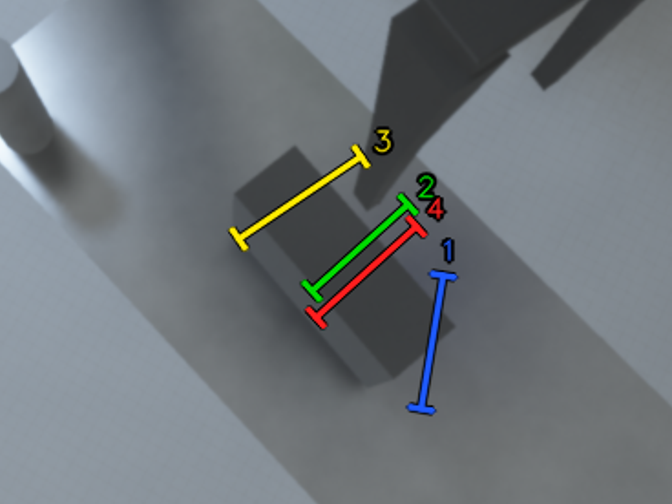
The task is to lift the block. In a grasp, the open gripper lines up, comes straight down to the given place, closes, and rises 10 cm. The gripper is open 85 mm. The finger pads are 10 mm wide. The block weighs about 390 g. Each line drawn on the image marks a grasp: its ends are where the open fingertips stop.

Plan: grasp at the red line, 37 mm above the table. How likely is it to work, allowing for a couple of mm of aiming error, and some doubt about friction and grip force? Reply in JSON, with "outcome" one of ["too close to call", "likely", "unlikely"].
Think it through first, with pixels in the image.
Open fingertips: (316, 317) and (416, 226)
Way in: clear.
The fingers overlap it by 31 mm from their tips.
Width at the pads: 46 mm
Once gripped, the pads press on it head-on.
Weight: about 390 g
Center of mass: (333, 273), 13 mm horizontally from the middle of where it's gripped
The pads can hold that.
Answer: {"outcome": "likely"}
